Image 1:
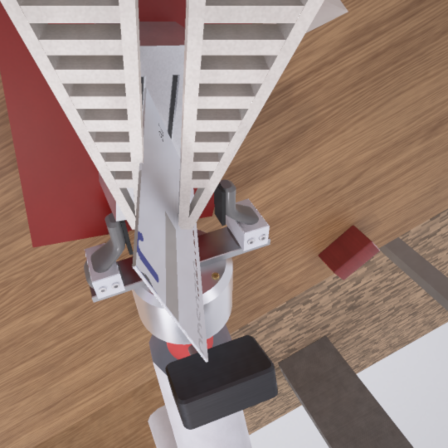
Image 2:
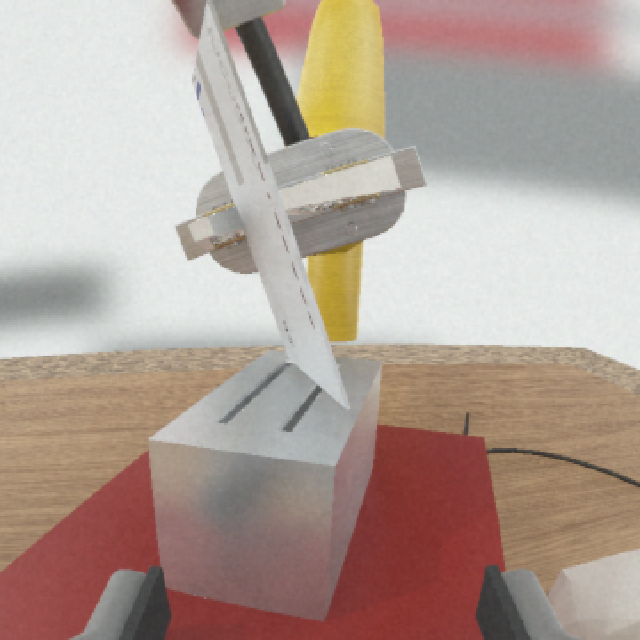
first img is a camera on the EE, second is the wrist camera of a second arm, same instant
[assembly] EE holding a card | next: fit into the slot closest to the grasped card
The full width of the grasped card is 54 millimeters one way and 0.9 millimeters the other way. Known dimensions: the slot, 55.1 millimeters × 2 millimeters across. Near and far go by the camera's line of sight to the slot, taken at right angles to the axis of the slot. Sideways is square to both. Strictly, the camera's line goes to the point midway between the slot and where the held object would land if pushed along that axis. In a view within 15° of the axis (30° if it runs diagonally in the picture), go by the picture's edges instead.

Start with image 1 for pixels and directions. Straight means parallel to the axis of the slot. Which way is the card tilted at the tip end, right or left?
Right

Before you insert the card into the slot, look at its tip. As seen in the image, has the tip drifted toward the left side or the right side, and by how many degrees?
The right side, 19 degrees

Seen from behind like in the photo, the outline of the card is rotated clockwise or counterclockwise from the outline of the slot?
counterclockwise

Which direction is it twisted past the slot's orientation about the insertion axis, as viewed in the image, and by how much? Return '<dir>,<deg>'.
counterclockwise,28

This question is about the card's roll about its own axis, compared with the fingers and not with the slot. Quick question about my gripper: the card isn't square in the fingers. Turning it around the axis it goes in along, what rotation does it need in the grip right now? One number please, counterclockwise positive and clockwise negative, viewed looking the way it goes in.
-23°

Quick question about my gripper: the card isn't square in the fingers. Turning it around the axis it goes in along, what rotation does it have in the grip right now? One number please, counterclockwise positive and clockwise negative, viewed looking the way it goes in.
23°
